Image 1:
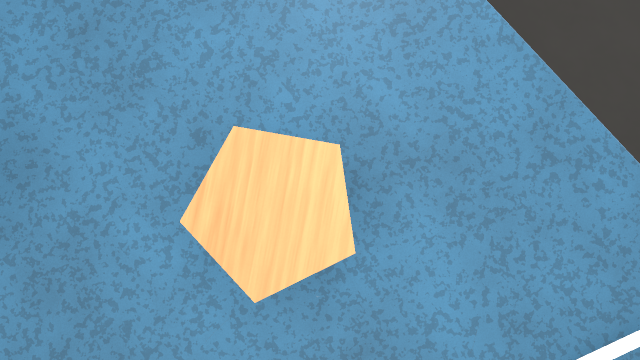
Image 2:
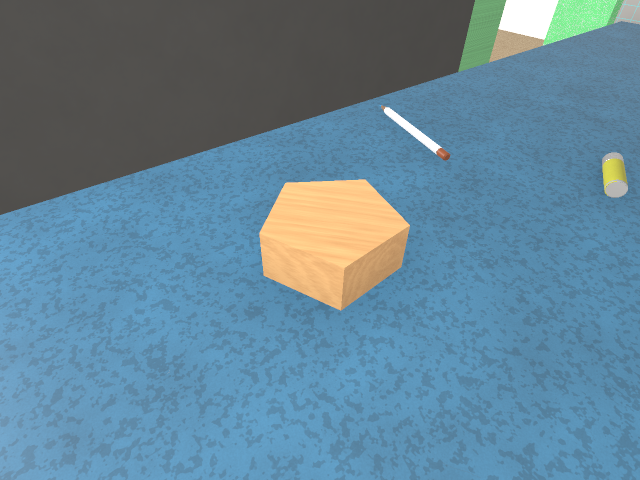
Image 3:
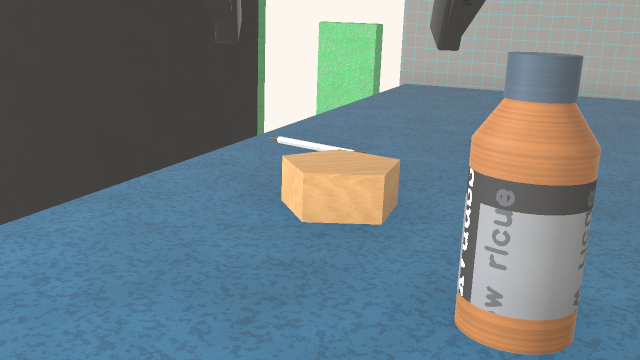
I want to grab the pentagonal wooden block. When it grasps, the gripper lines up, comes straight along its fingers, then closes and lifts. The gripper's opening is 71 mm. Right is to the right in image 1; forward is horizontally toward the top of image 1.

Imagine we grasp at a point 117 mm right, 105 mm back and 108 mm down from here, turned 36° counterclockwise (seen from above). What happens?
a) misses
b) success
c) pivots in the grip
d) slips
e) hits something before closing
d
